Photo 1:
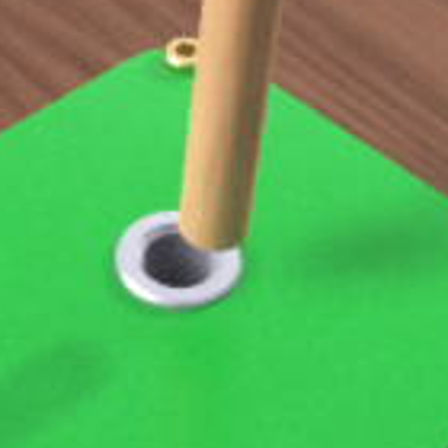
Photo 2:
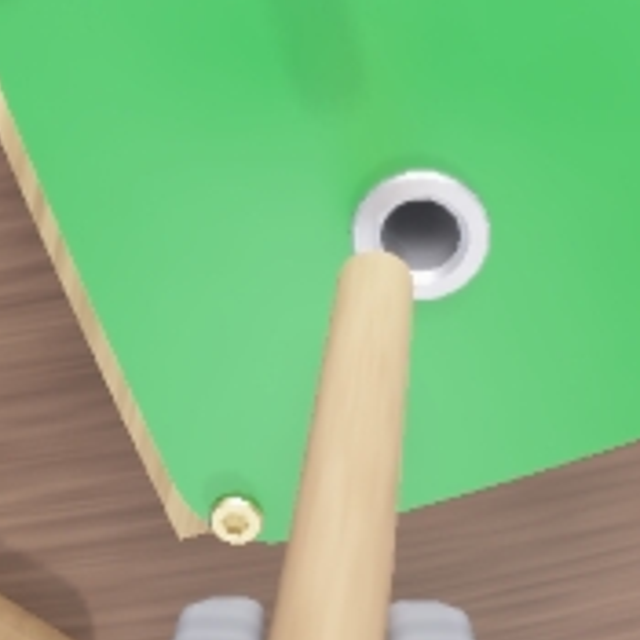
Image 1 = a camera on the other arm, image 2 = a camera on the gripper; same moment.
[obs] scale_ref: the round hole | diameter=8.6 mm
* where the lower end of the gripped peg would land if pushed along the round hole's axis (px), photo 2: x=376, y=251
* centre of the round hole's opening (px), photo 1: x=178, y=254
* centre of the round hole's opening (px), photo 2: x=420, y=239
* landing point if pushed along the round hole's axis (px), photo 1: x=208, y=279
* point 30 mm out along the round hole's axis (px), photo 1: x=195, y=55
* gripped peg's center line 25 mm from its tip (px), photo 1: x=235, y=57
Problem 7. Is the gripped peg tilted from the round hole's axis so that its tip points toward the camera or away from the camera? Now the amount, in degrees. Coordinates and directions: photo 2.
0°
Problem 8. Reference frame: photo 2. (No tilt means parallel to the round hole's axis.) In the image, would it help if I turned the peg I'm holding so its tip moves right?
No
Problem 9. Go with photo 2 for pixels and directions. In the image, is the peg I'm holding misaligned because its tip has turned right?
Yes
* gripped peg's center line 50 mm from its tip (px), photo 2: x=338, y=562
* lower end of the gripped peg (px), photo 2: x=375, y=285
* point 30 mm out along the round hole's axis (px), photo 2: x=426, y=369
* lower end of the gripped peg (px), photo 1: x=213, y=224
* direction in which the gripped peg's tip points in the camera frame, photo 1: [-0.06, 0.81, 0.58]
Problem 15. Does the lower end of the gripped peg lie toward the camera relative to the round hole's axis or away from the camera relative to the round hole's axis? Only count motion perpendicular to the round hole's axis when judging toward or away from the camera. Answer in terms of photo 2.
away
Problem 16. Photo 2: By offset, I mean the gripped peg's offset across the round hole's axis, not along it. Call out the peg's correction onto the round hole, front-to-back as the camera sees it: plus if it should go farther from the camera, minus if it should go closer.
-1.4 mm
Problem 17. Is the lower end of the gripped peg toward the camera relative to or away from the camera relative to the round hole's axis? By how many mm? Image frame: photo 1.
toward, 3.3 mm
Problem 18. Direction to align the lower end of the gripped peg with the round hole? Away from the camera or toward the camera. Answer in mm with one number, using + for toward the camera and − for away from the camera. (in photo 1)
-3.3
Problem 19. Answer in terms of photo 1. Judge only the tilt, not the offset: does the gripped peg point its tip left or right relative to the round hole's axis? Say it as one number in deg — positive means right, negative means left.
-1
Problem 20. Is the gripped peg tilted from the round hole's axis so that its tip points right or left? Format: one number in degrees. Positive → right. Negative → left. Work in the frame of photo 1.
-1
